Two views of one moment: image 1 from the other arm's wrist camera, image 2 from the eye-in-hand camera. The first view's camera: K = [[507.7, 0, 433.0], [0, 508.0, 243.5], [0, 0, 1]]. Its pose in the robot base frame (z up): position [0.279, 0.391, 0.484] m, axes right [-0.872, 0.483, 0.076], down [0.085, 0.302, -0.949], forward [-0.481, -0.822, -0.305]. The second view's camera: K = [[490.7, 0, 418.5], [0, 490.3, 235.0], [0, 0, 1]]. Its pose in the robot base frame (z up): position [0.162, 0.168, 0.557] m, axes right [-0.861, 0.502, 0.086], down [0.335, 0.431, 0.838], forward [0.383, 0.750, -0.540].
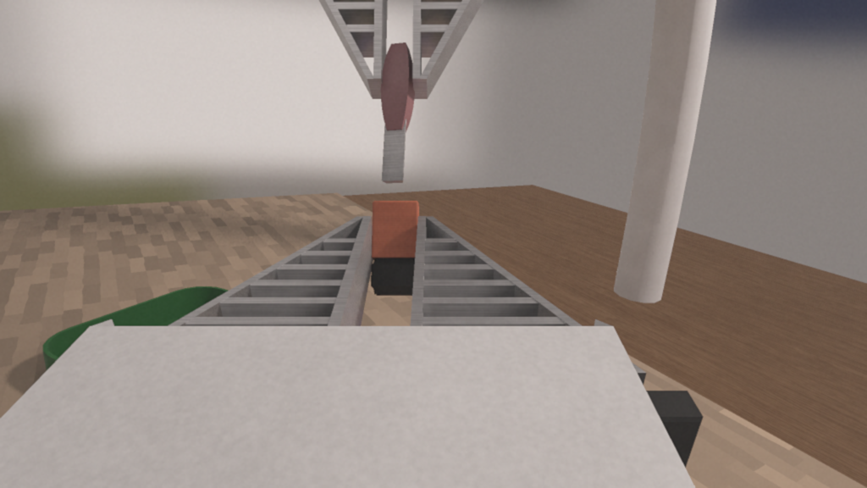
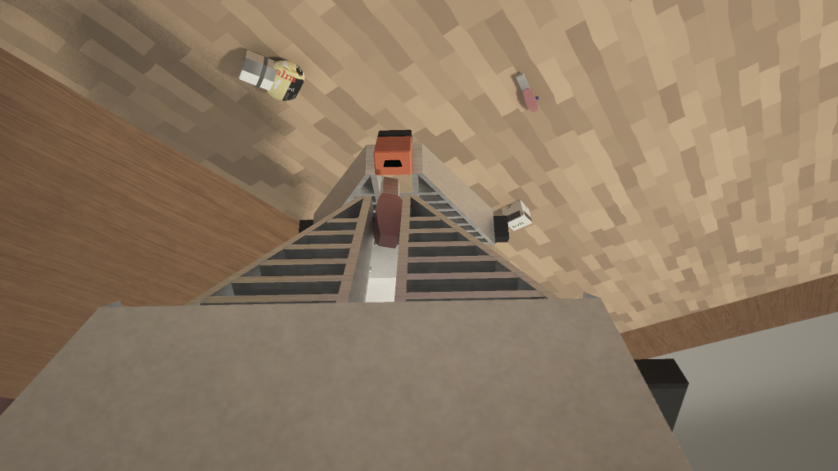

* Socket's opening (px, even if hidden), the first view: [396, 204]
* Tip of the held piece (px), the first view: [393, 181]
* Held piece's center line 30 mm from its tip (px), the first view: [398, 75]
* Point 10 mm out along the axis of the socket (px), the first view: [396, 168]
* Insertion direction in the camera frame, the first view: [0.00, 0.99, -0.17]
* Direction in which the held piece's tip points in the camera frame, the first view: [-0.03, 0.98, -0.18]
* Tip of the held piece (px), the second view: [390, 180]
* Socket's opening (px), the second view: [392, 163]
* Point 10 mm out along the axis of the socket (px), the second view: [390, 175]
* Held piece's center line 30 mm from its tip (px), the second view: [388, 225]
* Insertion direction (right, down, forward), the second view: [0.00, -0.49, 0.87]
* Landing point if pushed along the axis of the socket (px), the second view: [391, 174]
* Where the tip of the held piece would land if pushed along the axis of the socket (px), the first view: [393, 200]

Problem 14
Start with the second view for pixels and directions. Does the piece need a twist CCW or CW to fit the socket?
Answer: It needs a 13° twist CCW.

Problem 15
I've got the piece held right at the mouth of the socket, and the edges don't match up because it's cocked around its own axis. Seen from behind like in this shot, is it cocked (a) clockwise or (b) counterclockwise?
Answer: a

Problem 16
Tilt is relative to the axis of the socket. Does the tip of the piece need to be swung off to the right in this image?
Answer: Yes.

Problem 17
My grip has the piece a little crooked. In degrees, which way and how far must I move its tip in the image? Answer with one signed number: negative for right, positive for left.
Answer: -2°

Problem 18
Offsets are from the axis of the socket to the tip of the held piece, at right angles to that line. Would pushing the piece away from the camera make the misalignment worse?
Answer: Yes

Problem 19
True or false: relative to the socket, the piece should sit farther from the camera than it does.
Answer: False

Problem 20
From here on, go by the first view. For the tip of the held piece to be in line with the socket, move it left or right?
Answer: Right

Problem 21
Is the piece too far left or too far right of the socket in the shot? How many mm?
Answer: Left, 1 mm
